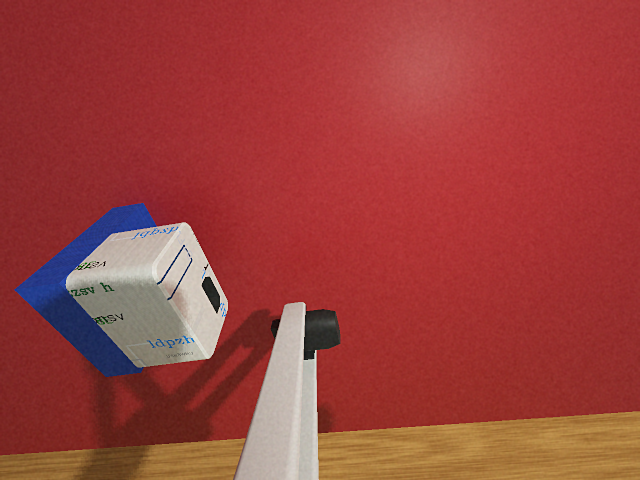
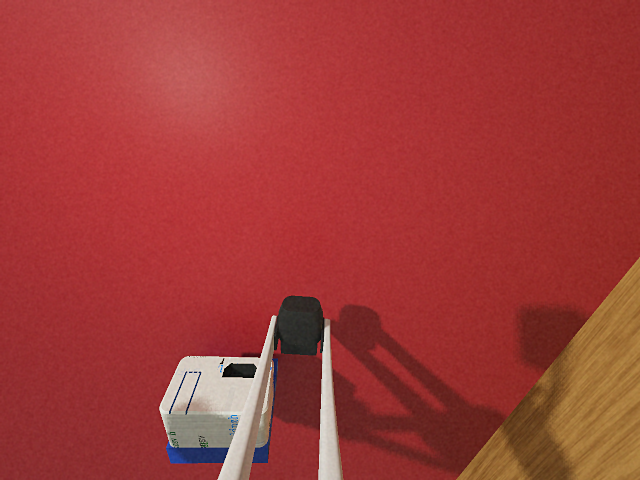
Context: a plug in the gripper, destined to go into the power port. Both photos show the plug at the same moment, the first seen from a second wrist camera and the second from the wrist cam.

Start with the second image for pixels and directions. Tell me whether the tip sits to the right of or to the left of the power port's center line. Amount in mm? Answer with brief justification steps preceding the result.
Tip at x=299, y=347, power port at x=240, y=370
Gap along the axis ≈ 22.9 mm
Pushed straight in, it lands at x=297, y=375
Its miss has a component of 56.7 px right
Scale that way ≈ 1.79 px/mm
Offset = 56.7 / 1.79 = 31.7 mm
Answer: right, 31.7 mm

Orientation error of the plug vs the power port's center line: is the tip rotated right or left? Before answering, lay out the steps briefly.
Tip at x=299, y=347
30 mm back along its center line: x=301, y=306
If it were straight, that would be at x=302, y=305
The difference has a component of 1.8 px left
At about 2.06 px/mm, that's 1.8 / 2.06 = 0.9 mm
Its back end leans asin(0.9 / 30) = 2° that way, so its tip points right
Answer: right

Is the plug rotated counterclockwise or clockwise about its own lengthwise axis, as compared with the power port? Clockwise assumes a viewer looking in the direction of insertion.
clockwise

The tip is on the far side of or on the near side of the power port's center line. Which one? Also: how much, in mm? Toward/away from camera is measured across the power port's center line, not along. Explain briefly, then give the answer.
The second image: tip at x=299, y=347, power port at x=240, y=370
The first image: tip at x=276, y=334, power port at x=212, y=293
Let g be the gap along the axis, d the offset away from the second image's camera, and s the offset to the right in the second image
s ≈ 31.7 mm
In the second image it looks 5.5 mm out along the axis: 0.6 g + 0.79 d - 0.11 s = 5.5
In the first image it looks 29.1 mm out along the axis: 0.9 g + 0.29 d + 0.33 s = 29.1
Solving: g = 22.6 mm, d = -5.8 mm
Answer: near side, 5.8 mm

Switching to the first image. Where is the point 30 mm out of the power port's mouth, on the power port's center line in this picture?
x=274, y=284

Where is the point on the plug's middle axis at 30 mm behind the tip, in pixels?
x=333, y=327

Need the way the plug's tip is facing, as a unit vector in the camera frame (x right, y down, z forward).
[-0.98, 0.15, 0.11]

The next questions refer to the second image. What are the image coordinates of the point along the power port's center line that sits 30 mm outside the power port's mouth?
x=238, y=332

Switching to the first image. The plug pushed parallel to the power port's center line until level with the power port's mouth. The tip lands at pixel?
x=234, y=340

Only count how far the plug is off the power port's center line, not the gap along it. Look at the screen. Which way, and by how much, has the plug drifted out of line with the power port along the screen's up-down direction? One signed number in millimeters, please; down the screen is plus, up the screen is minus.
+23.7 mm

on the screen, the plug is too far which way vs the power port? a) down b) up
a
